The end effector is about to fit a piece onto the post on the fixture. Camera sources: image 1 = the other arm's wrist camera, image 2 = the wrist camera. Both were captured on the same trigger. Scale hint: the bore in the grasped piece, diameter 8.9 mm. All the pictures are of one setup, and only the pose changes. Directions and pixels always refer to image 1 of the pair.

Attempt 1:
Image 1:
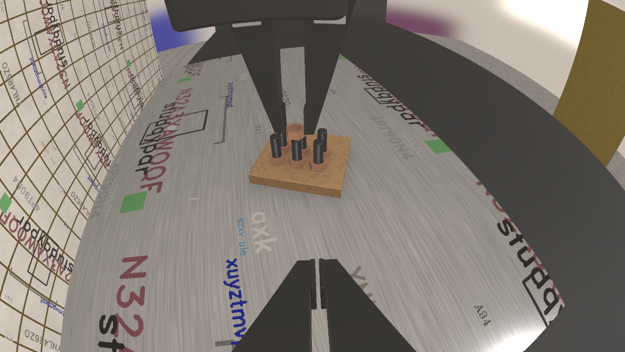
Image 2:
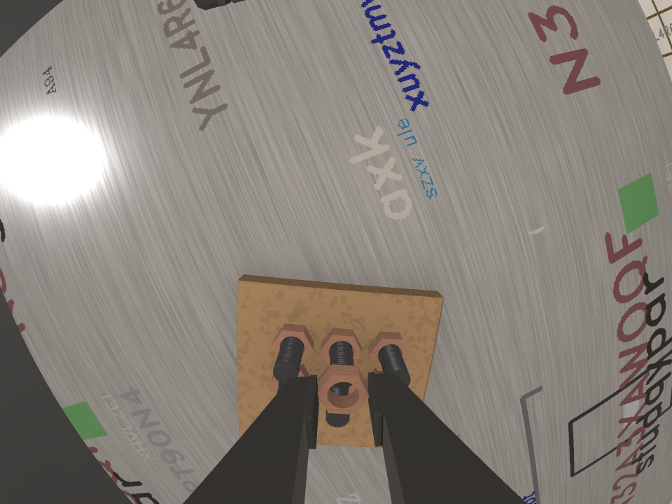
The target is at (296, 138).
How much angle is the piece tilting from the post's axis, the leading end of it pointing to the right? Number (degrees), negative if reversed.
0
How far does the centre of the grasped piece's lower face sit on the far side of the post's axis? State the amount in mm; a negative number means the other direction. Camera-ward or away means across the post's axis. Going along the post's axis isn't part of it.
0.0

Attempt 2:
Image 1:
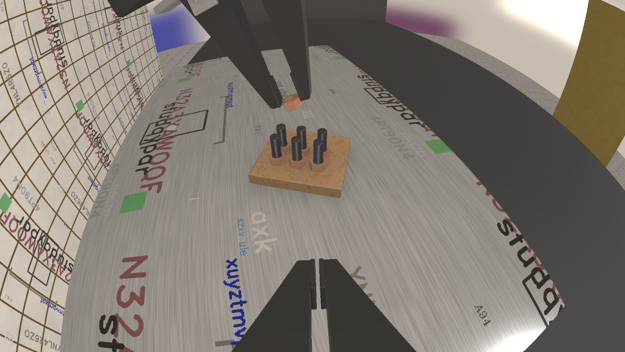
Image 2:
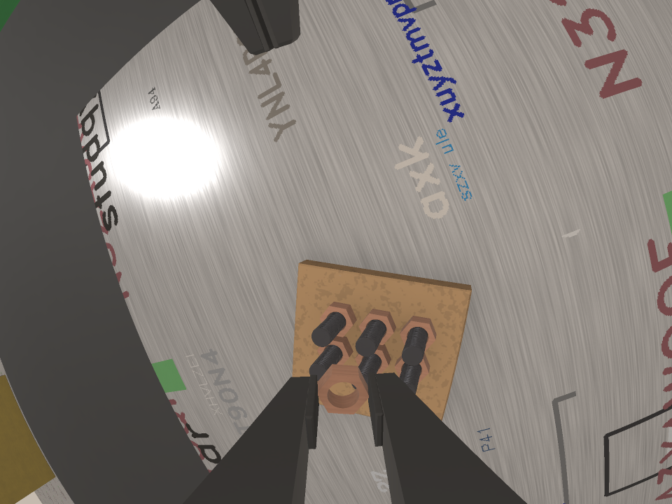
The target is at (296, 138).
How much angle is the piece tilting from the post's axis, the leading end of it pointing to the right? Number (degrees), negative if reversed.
18
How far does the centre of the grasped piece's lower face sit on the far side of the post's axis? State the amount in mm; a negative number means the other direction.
-0.1

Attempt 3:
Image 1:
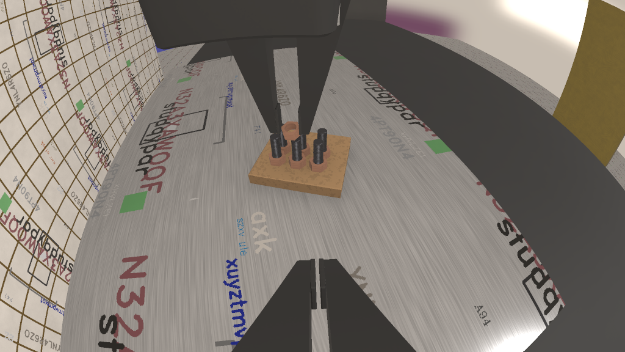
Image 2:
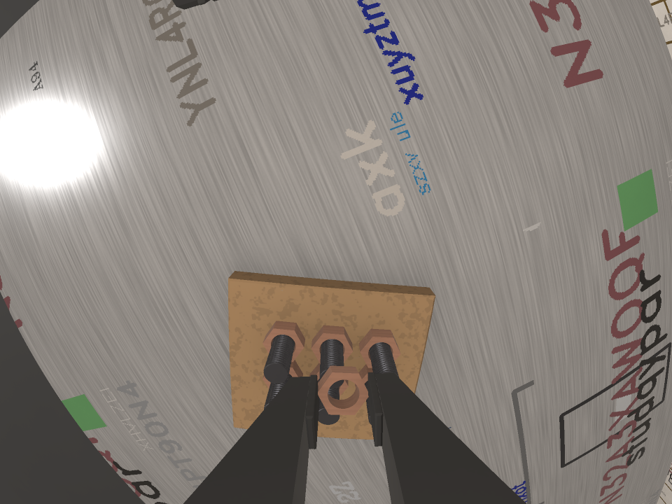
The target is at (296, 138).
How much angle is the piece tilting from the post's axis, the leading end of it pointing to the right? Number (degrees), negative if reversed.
8
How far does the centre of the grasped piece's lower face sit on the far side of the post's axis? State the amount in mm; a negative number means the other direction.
0.3

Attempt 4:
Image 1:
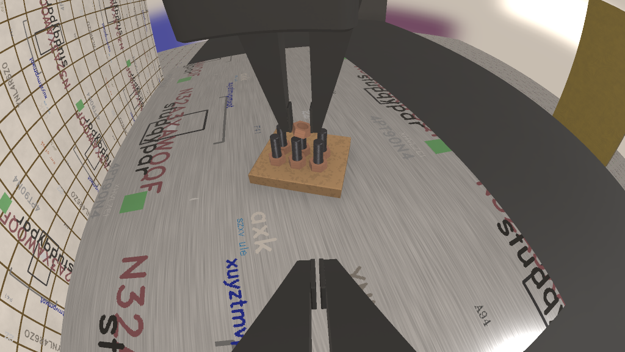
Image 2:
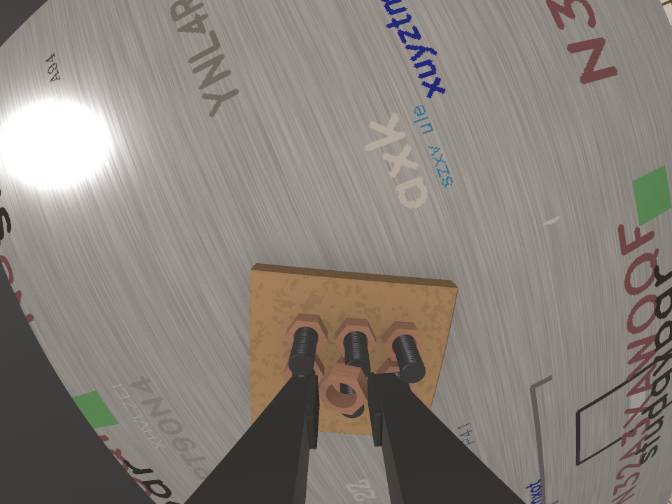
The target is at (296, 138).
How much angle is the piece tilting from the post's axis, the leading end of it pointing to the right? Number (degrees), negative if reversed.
-13
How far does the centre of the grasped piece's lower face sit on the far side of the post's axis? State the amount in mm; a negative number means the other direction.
1.1

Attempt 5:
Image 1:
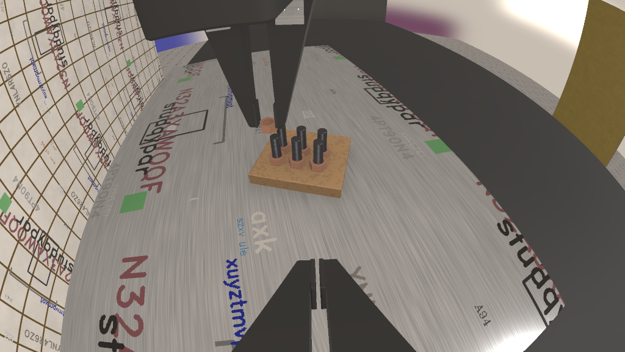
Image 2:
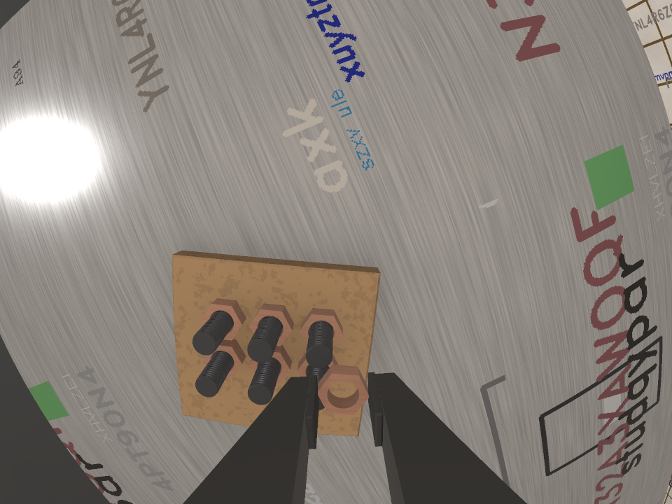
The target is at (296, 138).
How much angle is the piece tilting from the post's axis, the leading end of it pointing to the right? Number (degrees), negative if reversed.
1
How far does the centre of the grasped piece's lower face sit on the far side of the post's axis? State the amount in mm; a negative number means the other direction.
16.7
